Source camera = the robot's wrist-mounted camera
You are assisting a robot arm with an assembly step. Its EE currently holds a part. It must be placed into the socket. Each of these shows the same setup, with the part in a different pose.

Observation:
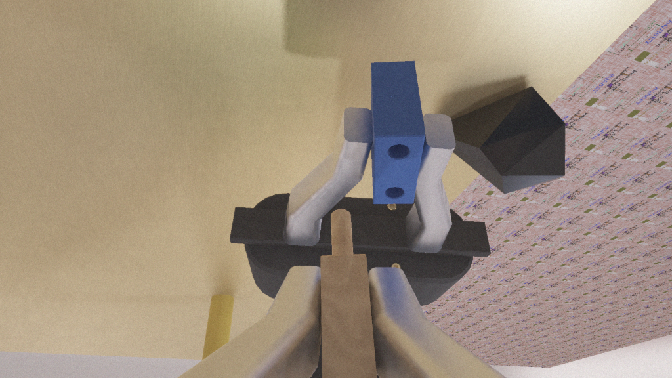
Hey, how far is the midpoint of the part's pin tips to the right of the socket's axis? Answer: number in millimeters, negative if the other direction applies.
-17.6
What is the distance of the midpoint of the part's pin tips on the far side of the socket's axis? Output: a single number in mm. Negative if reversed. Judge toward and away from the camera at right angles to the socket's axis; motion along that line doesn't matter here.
0.3
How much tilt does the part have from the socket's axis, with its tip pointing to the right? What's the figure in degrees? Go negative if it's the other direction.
-3.4
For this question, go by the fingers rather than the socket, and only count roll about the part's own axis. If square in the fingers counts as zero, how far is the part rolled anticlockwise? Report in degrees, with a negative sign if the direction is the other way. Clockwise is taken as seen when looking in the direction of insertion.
0.0
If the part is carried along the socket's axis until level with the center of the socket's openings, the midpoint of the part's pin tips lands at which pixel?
x=342, y=176

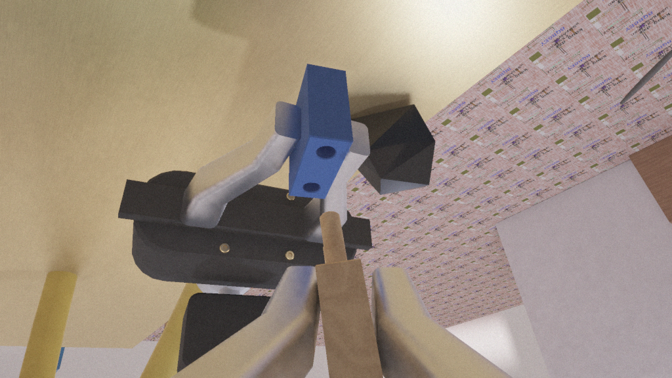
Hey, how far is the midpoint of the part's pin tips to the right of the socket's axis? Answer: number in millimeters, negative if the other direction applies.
2.9
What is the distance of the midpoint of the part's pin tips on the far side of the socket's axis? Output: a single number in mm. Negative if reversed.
-9.5
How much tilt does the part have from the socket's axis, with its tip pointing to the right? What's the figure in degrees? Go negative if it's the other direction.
-5.1
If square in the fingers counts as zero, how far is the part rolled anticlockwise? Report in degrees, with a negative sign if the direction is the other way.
-0.5
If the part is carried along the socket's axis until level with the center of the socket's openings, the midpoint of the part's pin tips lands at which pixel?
x=325, y=154

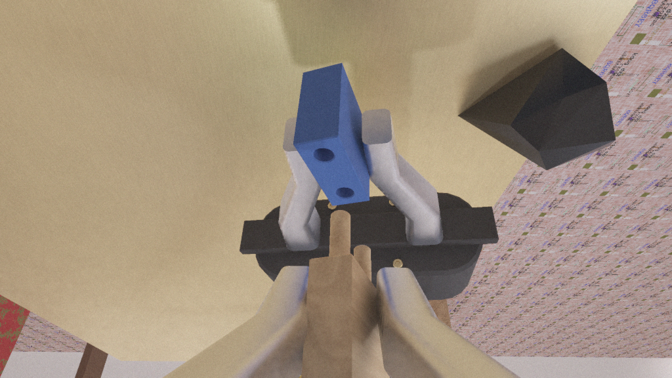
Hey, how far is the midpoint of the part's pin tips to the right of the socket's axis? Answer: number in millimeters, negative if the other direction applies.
6.1
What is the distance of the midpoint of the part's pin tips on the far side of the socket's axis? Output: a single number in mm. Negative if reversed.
-1.8
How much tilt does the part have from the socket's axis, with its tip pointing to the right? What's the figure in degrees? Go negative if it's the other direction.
-1.1
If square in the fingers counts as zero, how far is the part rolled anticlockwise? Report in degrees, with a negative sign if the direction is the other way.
18.0
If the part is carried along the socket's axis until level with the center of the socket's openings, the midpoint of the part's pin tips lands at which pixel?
x=353, y=173

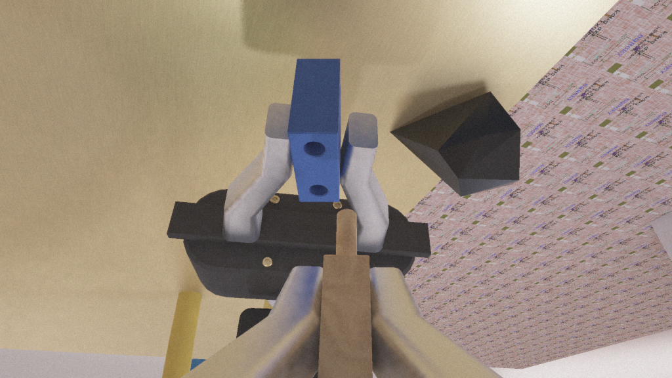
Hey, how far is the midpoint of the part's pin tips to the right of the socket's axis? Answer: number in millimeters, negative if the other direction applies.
10.1
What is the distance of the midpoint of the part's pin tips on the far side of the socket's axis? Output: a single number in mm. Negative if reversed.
2.3
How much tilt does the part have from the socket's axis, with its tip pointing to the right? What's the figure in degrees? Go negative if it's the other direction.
0.0
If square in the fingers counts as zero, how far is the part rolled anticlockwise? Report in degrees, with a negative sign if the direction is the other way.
0.0
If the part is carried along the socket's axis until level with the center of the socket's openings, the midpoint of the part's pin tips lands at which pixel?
x=347, y=177

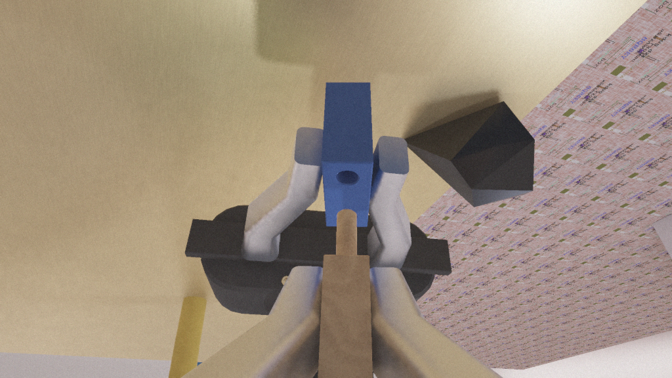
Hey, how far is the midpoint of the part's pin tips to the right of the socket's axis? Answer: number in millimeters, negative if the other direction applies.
0.0
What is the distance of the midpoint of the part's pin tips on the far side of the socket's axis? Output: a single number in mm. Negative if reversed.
0.0
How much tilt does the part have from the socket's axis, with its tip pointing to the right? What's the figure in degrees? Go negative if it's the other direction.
0.0
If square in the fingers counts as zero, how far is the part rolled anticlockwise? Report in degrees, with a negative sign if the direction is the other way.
0.0
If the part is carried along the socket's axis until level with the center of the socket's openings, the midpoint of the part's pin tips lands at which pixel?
x=346, y=198
